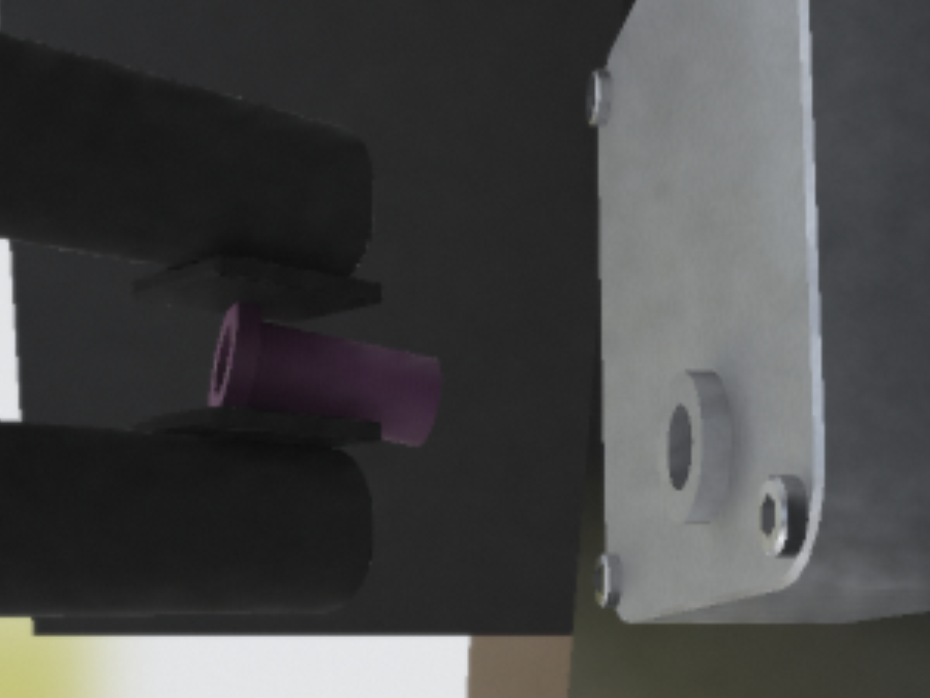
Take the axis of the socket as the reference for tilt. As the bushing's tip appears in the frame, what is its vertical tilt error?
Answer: Tip tilted down
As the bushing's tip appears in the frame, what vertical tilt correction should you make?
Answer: Tip tilted up
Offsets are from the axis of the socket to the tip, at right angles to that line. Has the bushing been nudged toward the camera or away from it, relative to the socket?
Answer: Toward it
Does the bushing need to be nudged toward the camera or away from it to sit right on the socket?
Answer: Away from it
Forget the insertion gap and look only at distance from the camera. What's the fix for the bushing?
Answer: Move it away from the camera.
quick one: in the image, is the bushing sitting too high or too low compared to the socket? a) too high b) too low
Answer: a
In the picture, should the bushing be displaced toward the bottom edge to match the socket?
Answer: Yes
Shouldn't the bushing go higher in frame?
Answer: No
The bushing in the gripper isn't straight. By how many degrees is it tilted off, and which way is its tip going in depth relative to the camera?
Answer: 10.8°, tip away from the camera
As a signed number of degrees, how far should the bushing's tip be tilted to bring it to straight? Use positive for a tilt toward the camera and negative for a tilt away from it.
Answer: +10.8°
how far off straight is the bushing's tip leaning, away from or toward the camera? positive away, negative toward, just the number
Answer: +10.8°
